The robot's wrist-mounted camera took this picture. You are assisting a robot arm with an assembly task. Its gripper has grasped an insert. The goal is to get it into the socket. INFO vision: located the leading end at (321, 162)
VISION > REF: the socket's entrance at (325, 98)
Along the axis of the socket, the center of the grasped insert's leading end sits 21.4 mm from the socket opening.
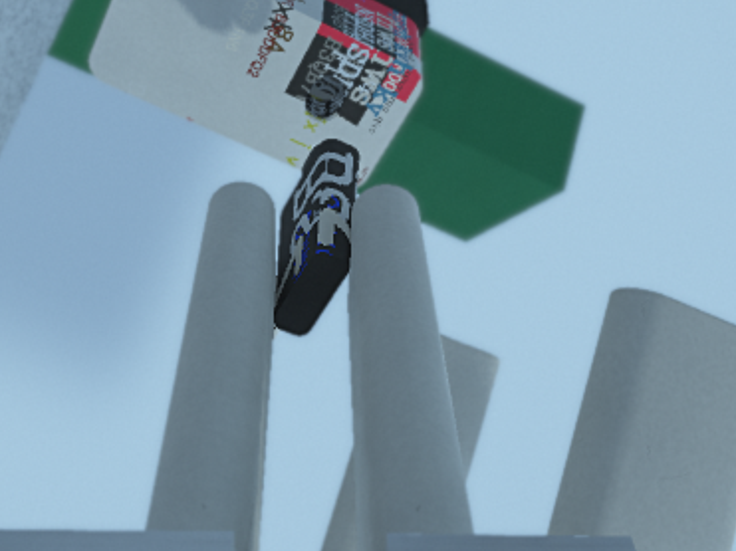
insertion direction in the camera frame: [0.03, -0.58, 0.81]
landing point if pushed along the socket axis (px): (326, 96)

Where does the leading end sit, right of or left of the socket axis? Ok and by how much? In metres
0.000 m

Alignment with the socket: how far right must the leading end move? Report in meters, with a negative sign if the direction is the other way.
0.000
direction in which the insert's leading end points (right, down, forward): [0.03, -0.58, 0.81]
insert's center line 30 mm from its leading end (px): (311, 283)

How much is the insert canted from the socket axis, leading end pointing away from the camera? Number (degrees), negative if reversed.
0.0

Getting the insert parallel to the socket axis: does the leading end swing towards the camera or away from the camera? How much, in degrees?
0.0°
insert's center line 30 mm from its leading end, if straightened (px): (311, 283)

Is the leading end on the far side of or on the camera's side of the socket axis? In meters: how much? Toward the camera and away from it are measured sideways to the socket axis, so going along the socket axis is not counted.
0.000 m

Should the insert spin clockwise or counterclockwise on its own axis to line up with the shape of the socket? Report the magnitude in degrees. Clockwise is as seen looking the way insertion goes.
0.0°

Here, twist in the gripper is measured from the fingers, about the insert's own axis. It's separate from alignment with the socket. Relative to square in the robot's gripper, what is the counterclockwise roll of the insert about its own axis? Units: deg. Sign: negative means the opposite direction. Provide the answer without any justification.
-25.1
